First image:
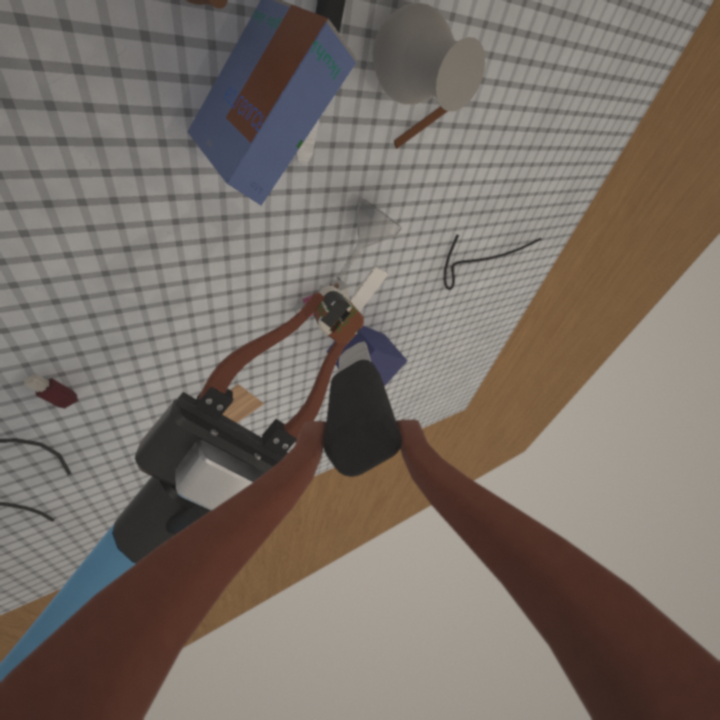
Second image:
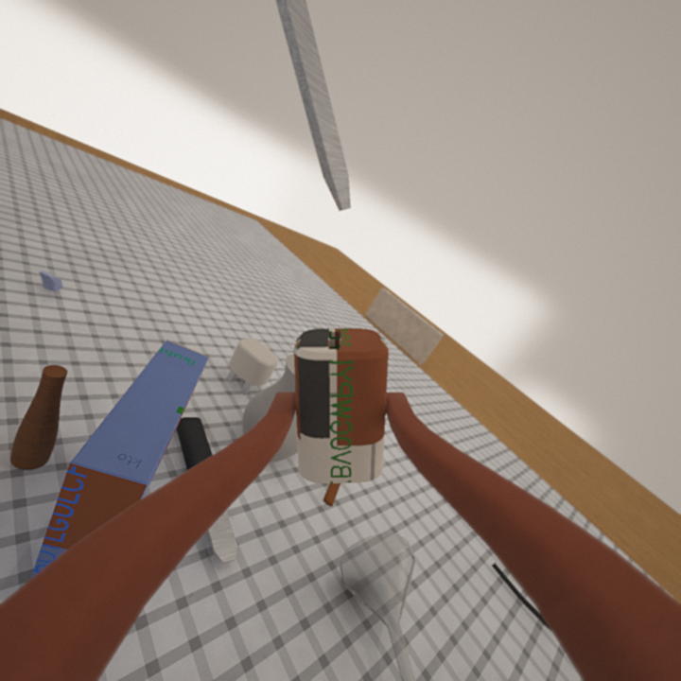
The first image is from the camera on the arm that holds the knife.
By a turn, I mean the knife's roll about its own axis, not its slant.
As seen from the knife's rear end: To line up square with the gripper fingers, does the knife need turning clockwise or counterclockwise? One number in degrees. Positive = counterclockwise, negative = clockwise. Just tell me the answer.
-30.4

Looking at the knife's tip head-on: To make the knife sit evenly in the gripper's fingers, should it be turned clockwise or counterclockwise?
Counterclockwise

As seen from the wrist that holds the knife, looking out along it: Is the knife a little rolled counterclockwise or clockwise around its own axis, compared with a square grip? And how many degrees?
30.4° counterclockwise

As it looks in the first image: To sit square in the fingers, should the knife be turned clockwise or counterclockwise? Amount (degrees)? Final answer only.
30.4° clockwise
